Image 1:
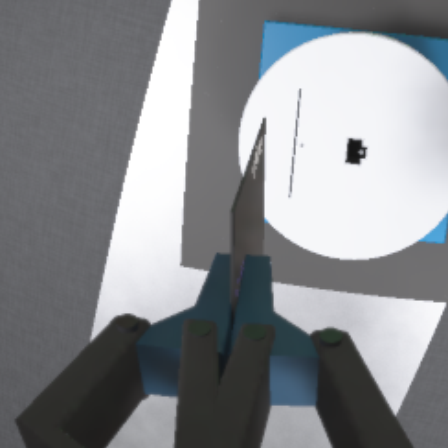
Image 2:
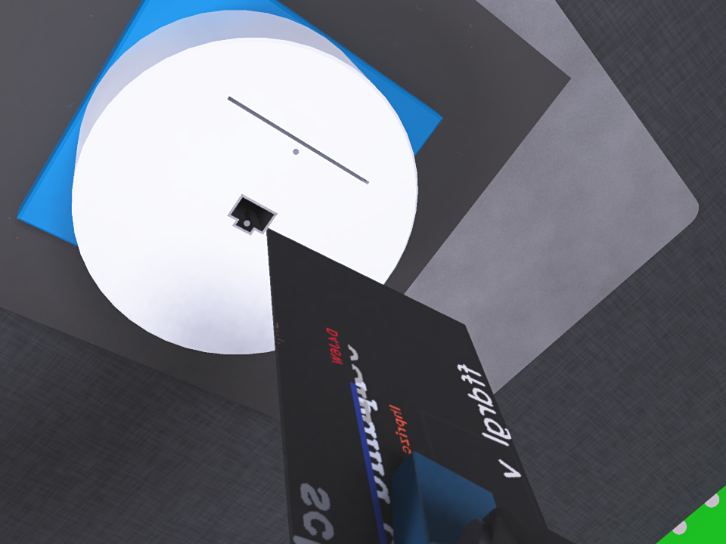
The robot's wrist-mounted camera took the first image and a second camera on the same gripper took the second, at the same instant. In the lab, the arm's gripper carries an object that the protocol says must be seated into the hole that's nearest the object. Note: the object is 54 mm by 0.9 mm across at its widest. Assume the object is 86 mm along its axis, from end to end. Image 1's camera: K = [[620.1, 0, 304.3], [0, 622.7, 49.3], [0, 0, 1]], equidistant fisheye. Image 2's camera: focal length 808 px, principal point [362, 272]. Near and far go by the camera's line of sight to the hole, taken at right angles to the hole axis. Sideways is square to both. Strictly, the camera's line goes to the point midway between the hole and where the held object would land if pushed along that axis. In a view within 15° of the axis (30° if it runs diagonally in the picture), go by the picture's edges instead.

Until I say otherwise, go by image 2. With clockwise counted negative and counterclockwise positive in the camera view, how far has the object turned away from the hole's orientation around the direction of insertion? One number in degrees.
+3°

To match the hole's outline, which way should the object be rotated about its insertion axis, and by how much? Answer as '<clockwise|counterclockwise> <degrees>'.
clockwise 3

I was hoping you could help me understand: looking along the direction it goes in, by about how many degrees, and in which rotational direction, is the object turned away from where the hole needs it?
3° counterclockwise

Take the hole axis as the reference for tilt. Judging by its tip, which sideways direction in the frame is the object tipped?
Right

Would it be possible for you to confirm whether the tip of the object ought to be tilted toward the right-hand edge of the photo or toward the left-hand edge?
It ought to be tilted toward the left-hand edge.

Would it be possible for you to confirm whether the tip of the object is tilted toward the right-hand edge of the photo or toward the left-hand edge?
It is tilted toward the right-hand edge.

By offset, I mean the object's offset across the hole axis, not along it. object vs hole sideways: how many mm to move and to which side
2 mm, right

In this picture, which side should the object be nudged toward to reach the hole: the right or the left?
It should be nudged toward the right.

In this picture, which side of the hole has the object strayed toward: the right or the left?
It has strayed toward the left.

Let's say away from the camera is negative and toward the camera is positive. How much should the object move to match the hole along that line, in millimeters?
+1 mm

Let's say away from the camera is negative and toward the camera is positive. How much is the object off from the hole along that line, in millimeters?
-1 mm
